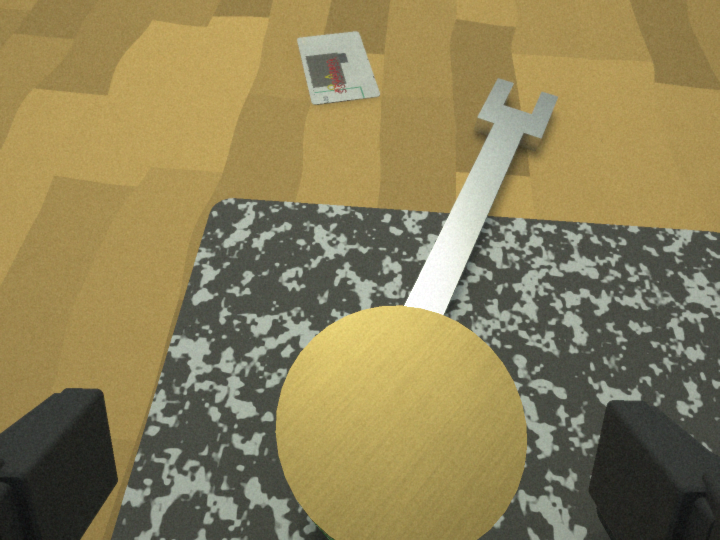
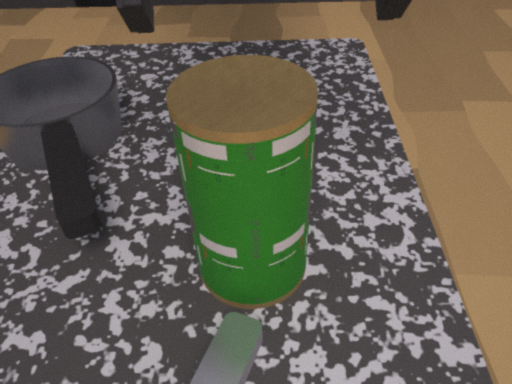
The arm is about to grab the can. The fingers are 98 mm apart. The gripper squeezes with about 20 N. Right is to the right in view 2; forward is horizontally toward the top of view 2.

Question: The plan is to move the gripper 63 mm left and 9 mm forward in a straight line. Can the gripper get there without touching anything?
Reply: Yes
